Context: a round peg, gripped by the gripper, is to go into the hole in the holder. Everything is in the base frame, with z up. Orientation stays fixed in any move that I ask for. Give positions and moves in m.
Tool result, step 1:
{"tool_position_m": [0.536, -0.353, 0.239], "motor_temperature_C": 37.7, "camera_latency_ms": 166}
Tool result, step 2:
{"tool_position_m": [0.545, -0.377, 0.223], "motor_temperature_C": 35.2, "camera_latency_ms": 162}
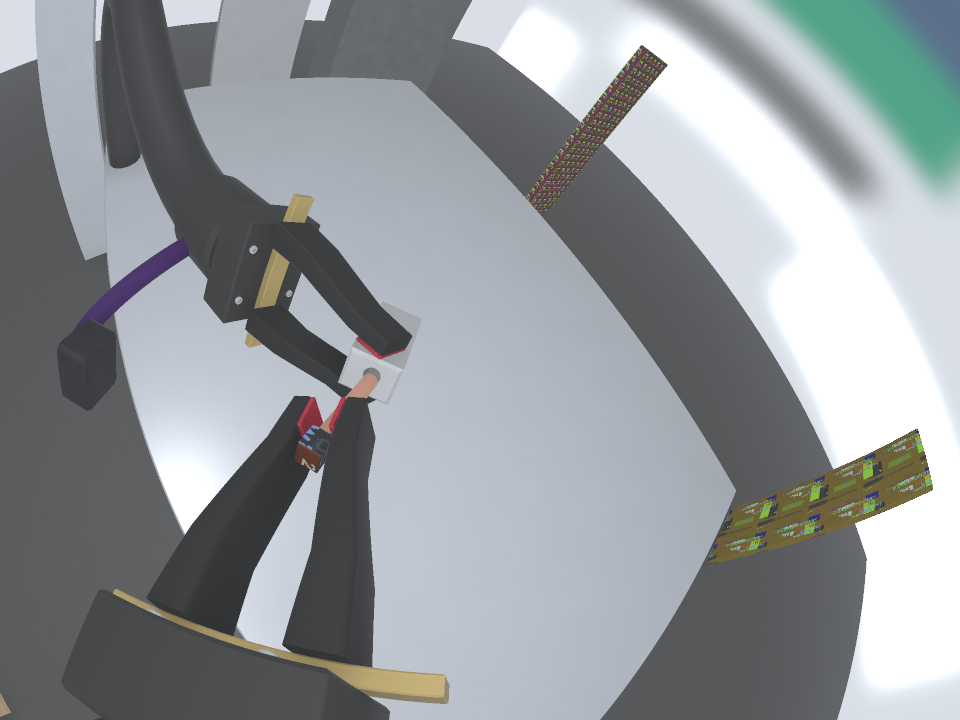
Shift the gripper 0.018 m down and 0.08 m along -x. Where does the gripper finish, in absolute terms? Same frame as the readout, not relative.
[0.465, -0.377, 0.205]
